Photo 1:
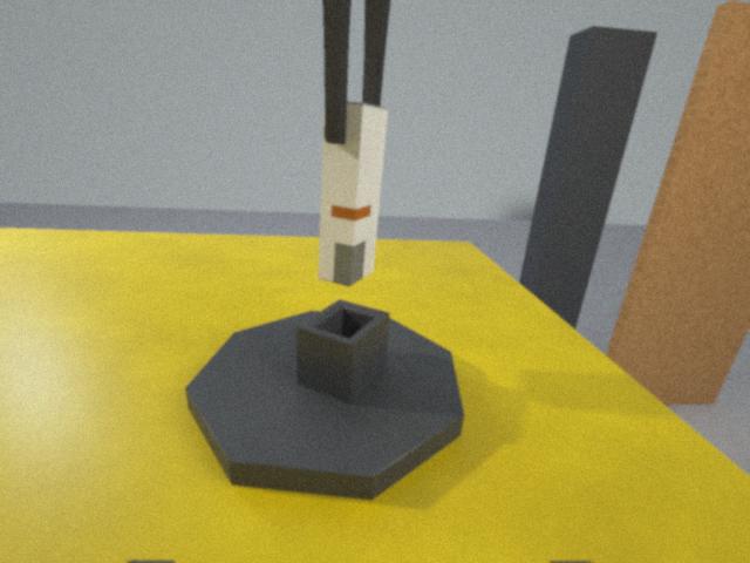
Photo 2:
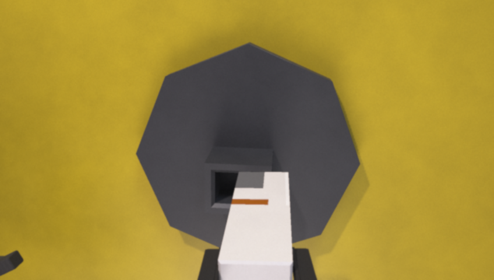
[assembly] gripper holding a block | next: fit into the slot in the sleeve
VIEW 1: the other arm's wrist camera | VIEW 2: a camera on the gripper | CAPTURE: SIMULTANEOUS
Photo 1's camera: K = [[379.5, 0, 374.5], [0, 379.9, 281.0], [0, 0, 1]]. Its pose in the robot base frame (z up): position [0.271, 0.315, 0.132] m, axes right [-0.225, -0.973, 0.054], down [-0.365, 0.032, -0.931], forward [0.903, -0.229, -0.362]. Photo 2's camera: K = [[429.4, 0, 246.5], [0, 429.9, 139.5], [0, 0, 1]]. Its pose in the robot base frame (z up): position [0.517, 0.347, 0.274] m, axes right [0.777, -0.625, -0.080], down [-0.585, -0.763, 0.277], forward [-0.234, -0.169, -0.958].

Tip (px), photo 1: (346, 276)
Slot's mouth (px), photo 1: (345, 319)
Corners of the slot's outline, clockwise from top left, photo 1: (313, 325), (342, 305), (375, 314), (348, 336)
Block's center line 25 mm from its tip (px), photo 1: (349, 229)
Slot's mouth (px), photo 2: (237, 190)
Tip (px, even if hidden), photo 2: (263, 187)
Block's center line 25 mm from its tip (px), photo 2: (261, 209)
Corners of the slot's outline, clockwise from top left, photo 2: (214, 173), (261, 175), (260, 207), (214, 204)
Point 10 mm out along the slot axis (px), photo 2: (235, 197)
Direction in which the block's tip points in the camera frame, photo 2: [0.07, -0.31, 0.95]
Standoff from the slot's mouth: 16.2 mm
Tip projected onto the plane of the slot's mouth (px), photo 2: (264, 176)
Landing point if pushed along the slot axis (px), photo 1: (345, 304)
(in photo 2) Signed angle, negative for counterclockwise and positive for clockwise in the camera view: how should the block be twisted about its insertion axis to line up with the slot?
2°
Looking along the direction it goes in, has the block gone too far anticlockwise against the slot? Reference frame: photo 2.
Yes
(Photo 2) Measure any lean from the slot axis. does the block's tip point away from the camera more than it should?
no
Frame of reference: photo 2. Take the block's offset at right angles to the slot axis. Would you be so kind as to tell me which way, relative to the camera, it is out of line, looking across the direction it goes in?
Toward the camera
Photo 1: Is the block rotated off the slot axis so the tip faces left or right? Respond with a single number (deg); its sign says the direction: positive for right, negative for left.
-2
